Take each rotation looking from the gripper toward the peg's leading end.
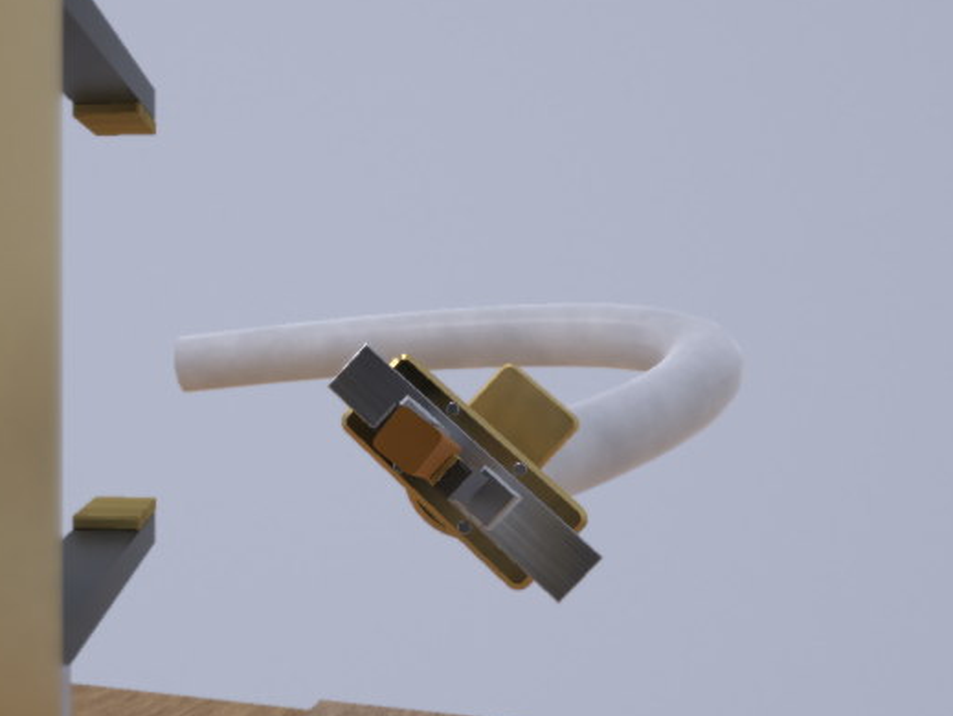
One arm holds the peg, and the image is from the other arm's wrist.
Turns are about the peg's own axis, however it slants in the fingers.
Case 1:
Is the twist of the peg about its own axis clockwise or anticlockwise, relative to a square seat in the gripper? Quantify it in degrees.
clockwise, 5°
